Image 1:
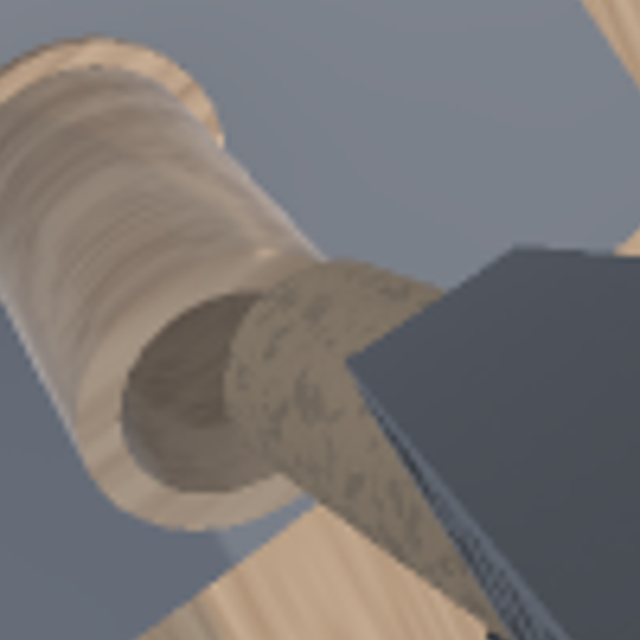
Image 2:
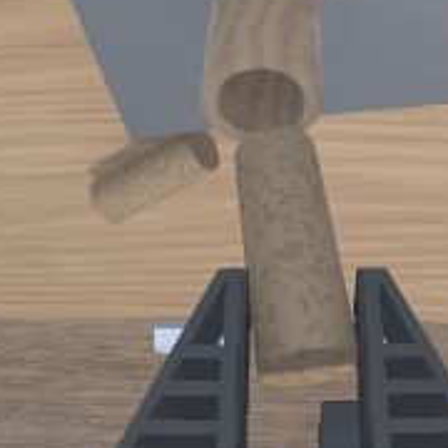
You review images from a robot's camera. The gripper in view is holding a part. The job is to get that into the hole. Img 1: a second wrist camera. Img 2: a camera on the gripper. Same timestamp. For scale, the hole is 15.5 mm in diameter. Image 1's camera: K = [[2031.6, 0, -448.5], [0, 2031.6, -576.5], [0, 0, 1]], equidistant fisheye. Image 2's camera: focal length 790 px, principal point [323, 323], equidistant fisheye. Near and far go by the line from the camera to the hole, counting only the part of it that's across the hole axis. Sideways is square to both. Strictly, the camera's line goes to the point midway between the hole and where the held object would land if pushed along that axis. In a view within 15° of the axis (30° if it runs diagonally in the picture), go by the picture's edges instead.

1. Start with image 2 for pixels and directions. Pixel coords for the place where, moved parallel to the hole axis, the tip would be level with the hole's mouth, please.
[275, 125]
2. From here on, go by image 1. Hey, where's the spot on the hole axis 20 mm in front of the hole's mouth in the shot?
[334, 541]
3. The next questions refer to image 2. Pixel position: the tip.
[274, 153]
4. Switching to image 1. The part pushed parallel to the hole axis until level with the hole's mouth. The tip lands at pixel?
[291, 323]
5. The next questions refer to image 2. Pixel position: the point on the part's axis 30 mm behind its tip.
[300, 310]
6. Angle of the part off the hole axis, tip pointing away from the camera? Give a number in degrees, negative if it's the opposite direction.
-9
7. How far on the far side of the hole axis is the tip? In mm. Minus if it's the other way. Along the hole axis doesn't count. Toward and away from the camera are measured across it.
6
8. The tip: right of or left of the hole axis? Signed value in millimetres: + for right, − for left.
3
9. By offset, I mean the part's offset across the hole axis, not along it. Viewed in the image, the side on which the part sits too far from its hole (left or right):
Right
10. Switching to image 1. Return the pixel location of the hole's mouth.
[231, 394]
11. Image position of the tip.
[326, 367]
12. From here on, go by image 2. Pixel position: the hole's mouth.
[261, 102]
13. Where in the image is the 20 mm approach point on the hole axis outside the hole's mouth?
[257, 187]
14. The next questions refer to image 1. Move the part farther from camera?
Yes
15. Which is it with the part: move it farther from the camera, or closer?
Move it farther from the camera, 2 mm.
